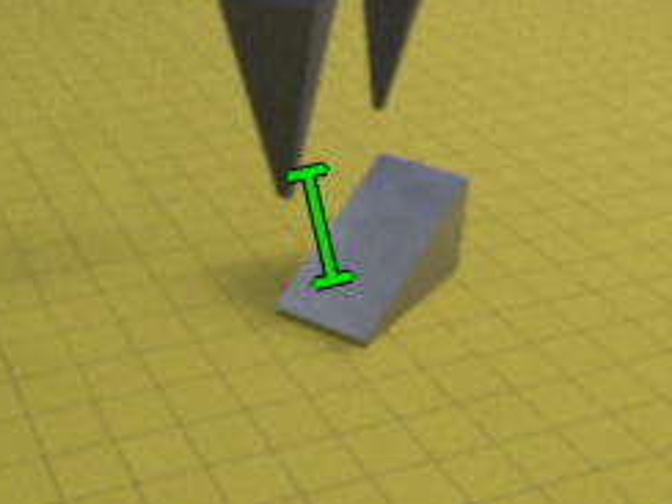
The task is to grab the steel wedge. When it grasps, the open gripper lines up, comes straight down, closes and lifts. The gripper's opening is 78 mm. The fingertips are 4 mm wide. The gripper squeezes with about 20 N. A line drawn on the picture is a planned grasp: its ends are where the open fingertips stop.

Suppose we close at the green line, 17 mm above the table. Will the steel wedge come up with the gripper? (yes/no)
no
